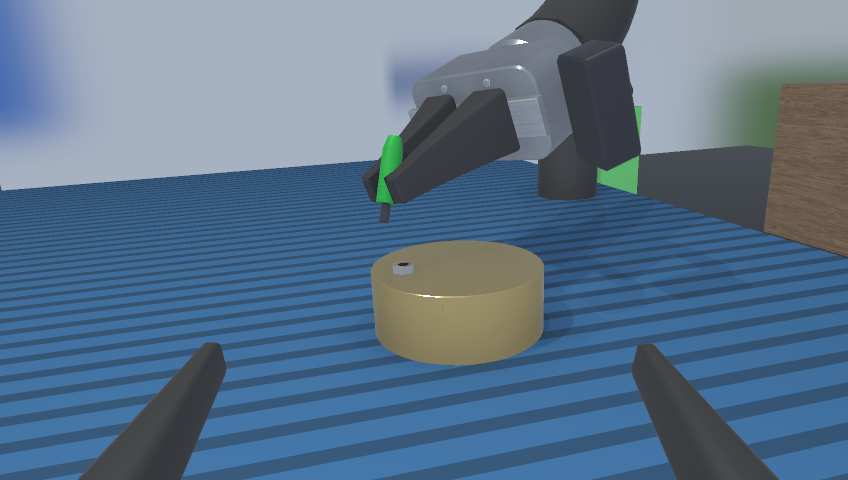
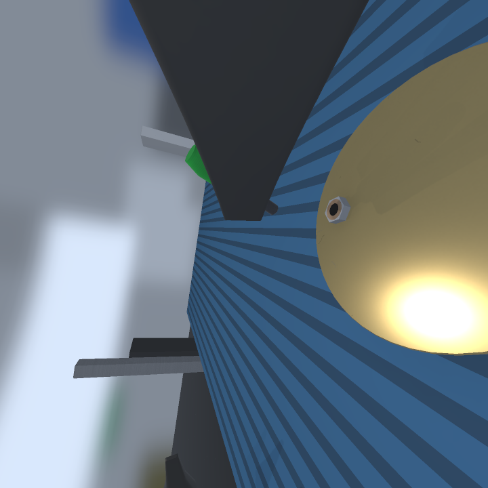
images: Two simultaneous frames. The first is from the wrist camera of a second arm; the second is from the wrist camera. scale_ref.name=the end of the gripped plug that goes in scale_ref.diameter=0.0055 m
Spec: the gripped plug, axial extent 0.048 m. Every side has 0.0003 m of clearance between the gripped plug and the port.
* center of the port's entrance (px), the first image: (403, 264)
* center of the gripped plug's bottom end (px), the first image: (383, 223)
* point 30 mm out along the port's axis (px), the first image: (400, 213)
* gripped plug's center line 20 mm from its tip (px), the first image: (388, 187)
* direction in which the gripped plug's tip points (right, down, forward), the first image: [-0.12, 0.99, -0.05]
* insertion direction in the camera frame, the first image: [0.05, 0.96, 0.28]
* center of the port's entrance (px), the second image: (333, 209)
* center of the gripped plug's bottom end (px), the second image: (275, 210)
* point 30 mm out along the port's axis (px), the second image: (279, 197)
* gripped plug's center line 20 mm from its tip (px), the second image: (244, 190)
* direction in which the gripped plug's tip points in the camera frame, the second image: [0.75, 0.38, 0.54]
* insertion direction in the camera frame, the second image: [0.93, 0.13, 0.34]
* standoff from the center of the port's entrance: 26 mm
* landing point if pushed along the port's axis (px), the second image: (319, 219)
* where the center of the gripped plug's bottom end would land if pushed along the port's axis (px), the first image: (387, 269)
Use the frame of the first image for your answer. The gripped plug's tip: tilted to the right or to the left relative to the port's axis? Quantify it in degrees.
11° left
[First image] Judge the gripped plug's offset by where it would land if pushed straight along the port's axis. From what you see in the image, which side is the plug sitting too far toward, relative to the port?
The left
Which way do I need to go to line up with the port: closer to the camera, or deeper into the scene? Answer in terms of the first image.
Deeper into the scene.
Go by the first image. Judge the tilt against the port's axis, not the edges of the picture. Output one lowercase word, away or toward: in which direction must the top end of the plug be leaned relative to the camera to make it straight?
toward
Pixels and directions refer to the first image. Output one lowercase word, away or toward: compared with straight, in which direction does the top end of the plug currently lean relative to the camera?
away
